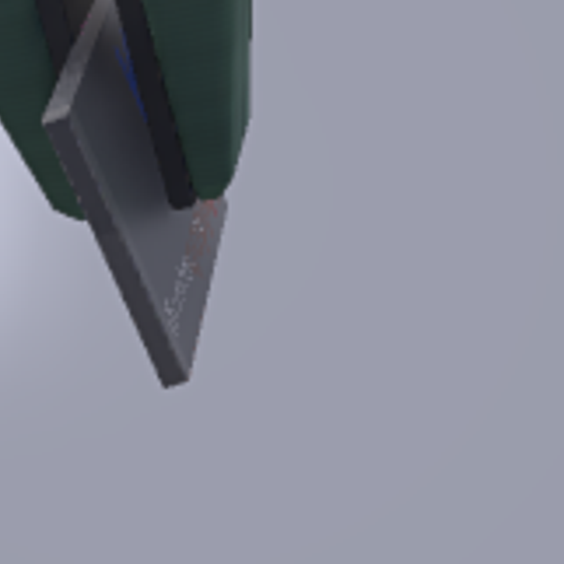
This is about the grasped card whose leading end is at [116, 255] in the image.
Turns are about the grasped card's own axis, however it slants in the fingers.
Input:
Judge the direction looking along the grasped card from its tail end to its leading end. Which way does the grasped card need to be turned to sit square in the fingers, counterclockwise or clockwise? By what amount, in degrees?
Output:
counterclockwise, 8.2°
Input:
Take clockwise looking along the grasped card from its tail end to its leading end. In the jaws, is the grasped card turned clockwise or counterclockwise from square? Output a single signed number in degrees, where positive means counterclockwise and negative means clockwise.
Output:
-8.2
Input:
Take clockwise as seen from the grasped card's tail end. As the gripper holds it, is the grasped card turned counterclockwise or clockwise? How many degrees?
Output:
clockwise, 8.2°
